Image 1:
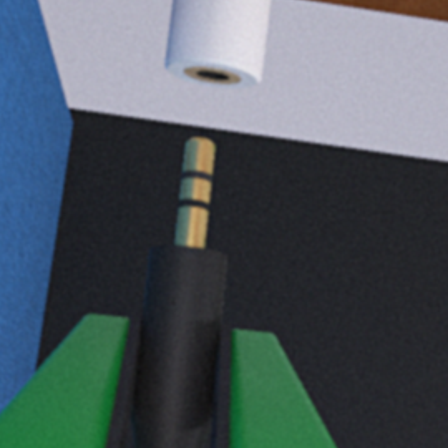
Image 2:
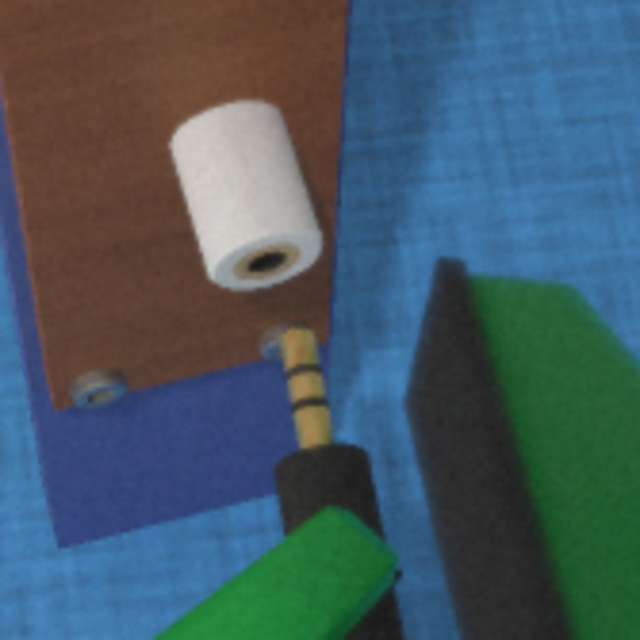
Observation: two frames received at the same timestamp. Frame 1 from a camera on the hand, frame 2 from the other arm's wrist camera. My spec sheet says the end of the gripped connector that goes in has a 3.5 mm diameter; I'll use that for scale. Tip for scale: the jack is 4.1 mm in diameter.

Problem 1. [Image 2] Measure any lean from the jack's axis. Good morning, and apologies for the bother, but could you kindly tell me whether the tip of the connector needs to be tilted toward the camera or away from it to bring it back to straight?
Toward
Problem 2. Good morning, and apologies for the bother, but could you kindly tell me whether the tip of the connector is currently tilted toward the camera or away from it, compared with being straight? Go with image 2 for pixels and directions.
Away
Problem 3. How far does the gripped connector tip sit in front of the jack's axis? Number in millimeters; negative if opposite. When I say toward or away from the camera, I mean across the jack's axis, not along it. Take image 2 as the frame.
-1
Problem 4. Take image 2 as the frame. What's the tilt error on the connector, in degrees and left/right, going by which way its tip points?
6.0° right
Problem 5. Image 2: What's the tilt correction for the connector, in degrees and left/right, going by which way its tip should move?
6.0° left
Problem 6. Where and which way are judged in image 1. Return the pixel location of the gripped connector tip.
(200, 140)
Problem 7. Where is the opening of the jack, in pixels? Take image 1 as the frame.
(212, 75)
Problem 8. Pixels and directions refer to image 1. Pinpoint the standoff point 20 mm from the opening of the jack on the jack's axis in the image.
(192, 239)
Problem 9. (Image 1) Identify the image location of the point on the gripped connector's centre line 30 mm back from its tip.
(174, 387)
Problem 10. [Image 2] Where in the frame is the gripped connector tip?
(296, 332)
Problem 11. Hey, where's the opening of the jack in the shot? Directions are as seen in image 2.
(266, 261)
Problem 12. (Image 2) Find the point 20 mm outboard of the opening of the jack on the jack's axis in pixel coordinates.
(323, 443)
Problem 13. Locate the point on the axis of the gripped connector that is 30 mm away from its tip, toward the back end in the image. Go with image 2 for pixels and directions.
(350, 622)
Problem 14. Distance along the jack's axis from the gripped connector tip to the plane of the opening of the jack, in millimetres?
8 mm
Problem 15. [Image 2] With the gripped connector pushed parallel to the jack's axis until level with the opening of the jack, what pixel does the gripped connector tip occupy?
(274, 262)
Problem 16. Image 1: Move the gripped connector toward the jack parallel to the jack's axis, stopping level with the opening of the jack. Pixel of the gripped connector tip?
(208, 76)
